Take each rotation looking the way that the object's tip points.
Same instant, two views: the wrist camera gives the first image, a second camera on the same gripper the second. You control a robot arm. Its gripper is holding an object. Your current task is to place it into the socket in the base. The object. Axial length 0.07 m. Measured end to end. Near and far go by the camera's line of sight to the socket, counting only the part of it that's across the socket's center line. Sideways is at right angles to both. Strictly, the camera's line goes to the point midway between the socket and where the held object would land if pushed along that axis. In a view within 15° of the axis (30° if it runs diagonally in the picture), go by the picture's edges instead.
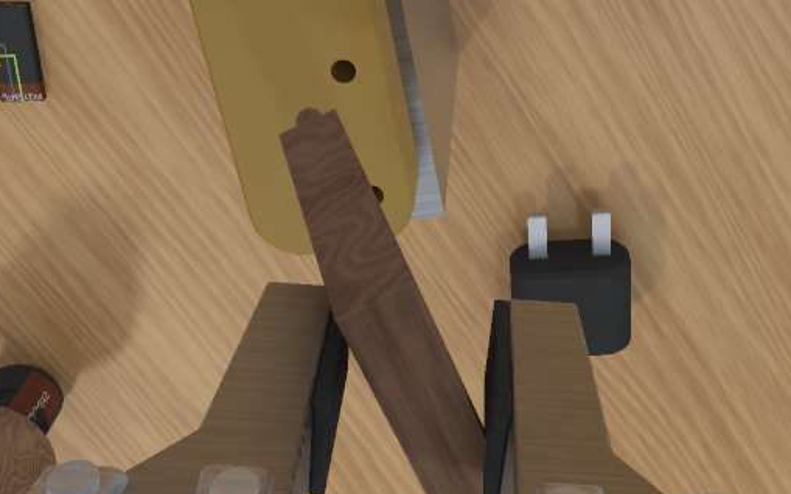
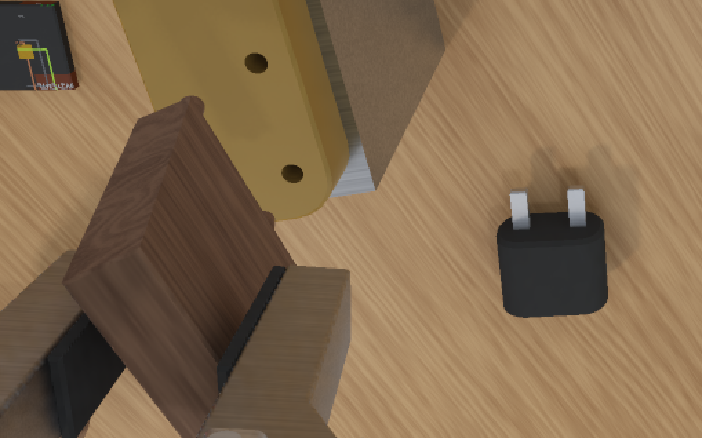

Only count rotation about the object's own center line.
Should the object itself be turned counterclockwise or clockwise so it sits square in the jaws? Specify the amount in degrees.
26 degrees clockwise
